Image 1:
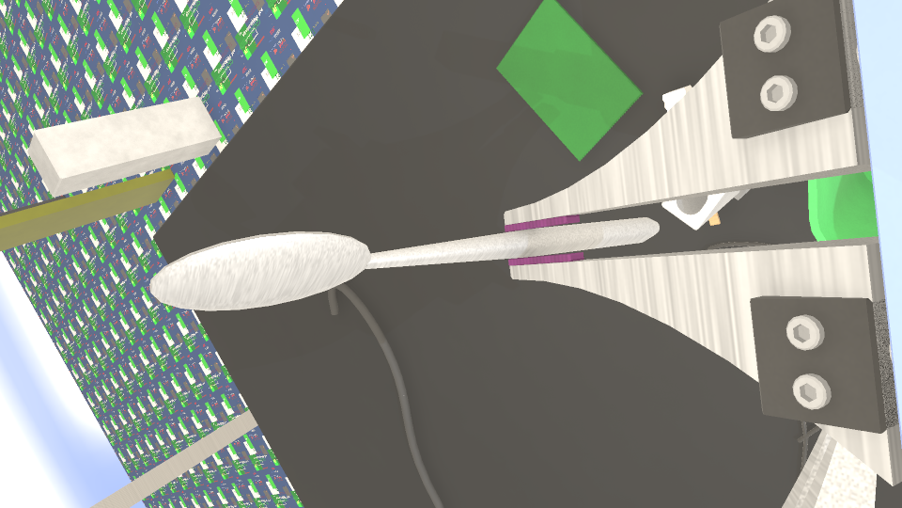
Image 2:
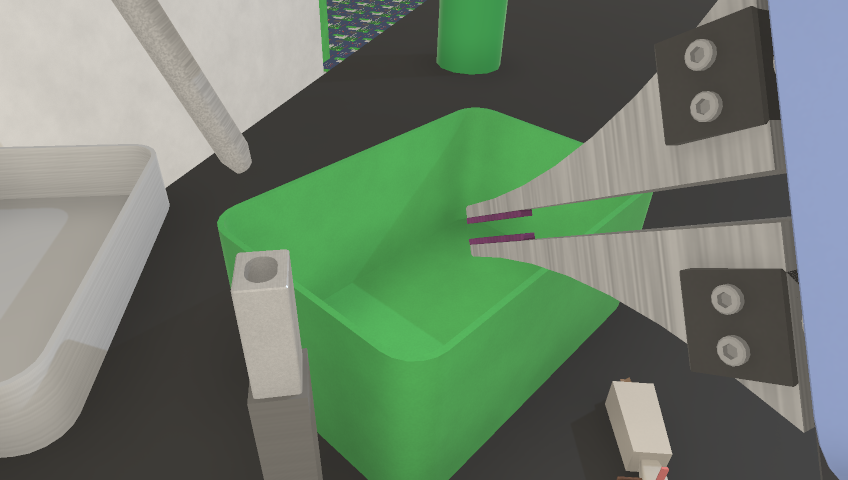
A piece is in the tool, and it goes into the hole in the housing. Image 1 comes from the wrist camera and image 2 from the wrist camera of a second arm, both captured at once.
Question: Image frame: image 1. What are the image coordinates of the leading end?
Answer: [652, 228]

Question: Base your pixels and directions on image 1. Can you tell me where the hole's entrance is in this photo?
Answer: [691, 198]

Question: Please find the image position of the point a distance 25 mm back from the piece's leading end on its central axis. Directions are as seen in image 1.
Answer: [586, 236]

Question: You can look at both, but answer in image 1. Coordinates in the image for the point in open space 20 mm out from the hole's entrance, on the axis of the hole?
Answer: [666, 219]

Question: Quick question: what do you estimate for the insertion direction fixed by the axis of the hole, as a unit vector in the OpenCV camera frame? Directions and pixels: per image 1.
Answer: [0.62, -0.35, 0.70]

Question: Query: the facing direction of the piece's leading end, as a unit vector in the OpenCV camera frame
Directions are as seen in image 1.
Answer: [0.84, -0.10, 0.53]

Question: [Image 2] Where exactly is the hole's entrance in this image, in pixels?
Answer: [261, 269]

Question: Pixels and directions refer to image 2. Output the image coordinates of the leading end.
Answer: [244, 166]

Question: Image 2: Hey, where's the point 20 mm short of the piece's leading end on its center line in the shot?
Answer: [193, 89]

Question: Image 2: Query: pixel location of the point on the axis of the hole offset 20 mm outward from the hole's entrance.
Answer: [250, 202]

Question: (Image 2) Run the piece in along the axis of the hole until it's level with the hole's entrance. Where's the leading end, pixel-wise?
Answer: [261, 268]

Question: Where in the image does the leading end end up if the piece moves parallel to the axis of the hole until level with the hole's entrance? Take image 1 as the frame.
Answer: [692, 198]

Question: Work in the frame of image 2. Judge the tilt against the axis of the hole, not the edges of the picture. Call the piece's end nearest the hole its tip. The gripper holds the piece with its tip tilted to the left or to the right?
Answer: The tip is tilted to the right.

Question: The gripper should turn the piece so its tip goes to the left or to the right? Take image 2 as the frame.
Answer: So the tip goes to the left.

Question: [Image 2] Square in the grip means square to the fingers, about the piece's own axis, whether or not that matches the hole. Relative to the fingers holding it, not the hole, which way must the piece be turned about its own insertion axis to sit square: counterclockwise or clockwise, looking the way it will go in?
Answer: Clockwise

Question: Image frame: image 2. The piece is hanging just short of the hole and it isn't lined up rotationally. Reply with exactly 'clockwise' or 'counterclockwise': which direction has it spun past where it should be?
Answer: clockwise

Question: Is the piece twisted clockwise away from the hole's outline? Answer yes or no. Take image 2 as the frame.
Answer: Yes

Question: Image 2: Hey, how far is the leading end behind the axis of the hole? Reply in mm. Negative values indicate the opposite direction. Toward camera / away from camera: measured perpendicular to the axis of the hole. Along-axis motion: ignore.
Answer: 0.2

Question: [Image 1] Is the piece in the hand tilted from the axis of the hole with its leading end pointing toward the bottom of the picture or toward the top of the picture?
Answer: down

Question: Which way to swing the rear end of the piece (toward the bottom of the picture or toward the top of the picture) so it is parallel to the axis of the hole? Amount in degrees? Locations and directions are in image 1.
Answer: 8° down

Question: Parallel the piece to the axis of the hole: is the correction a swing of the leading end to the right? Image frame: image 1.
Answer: no
